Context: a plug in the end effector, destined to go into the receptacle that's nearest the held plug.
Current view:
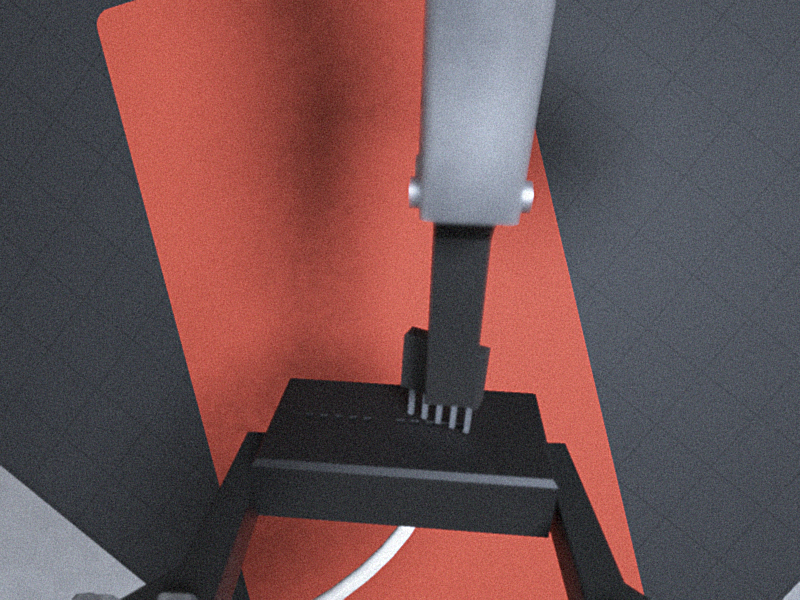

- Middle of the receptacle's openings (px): (429, 423)
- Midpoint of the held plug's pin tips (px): (438, 422)
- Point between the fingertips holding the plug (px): (448, 376)
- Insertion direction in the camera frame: [-0.02, 0.89, 0.45]
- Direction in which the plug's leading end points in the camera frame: [-0.05, 0.89, 0.45]
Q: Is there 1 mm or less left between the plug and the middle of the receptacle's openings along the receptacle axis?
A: Yes
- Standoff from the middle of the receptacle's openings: 1 mm
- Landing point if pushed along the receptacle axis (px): (437, 424)
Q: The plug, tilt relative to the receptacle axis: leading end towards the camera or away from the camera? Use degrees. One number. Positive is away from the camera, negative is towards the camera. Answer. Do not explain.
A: 0
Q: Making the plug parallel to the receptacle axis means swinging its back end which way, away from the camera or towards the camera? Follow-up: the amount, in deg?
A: 0°
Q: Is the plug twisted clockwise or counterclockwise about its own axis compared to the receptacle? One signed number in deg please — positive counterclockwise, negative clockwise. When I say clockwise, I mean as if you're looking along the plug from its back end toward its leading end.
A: -21
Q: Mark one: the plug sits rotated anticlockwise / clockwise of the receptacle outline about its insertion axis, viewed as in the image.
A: clockwise
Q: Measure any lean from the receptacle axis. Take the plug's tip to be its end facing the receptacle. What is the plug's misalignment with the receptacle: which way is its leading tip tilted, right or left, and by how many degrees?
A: Left, 2 degrees
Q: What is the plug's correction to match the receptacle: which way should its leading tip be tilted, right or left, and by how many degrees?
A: Right, 2 degrees
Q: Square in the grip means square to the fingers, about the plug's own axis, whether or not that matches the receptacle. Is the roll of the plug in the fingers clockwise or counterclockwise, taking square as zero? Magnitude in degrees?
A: 21° clockwise
